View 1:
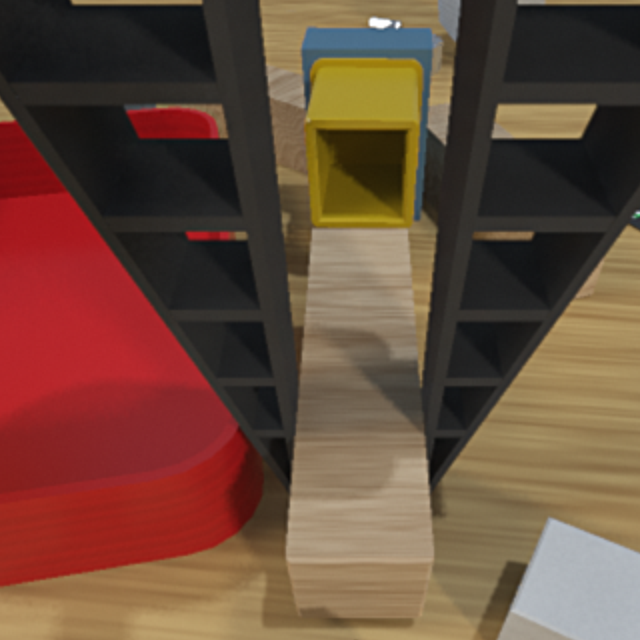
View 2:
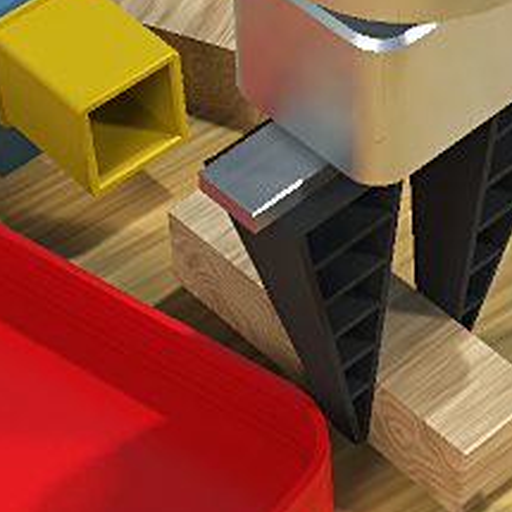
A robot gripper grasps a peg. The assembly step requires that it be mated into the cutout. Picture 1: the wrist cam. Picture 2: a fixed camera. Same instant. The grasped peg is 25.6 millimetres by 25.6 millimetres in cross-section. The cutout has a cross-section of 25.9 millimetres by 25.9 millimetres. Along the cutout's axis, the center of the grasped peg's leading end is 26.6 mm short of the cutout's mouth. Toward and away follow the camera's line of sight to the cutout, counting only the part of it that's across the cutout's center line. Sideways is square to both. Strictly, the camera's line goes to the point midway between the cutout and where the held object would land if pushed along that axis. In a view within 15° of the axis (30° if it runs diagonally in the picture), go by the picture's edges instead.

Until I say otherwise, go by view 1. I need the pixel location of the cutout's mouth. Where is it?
[361, 177]
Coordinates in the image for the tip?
[359, 269]
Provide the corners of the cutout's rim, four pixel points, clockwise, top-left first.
[315, 130], [407, 131], [403, 220], [321, 219]
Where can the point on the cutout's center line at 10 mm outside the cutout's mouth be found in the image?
[360, 194]
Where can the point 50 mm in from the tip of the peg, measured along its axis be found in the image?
[359, 396]
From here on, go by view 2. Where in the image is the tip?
[206, 216]
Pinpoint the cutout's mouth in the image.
[135, 125]
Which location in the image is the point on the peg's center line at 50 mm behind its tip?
[345, 328]
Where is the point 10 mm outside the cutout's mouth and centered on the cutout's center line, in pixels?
[159, 146]
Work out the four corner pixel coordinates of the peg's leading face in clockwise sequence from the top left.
[168, 208], [240, 158], [243, 222], [173, 272]
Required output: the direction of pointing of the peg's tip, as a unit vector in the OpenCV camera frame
[-0.62, -0.55, 0.56]
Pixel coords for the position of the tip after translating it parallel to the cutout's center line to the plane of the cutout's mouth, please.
[142, 161]
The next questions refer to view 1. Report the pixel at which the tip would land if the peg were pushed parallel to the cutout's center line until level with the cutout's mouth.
[363, 220]
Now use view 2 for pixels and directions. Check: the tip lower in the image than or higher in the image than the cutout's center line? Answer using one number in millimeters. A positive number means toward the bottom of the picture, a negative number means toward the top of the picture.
6
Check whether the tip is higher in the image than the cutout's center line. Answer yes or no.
No
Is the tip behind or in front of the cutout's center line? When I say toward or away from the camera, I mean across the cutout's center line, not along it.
Behind
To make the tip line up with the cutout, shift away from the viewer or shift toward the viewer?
Toward
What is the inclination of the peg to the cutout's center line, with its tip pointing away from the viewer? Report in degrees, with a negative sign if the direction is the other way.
-3.2
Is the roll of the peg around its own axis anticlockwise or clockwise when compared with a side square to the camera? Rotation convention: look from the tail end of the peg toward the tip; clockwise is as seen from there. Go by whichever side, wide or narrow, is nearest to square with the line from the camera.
Clockwise
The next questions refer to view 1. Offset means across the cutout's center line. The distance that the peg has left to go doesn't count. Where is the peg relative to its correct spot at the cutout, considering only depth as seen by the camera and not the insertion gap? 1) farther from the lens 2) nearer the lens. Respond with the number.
1
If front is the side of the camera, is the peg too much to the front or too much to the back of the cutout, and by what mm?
Too much to the back, 13 mm.
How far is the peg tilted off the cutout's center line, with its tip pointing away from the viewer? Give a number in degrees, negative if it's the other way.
-2.0
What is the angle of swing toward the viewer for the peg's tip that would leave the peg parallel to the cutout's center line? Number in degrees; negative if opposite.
-2.0
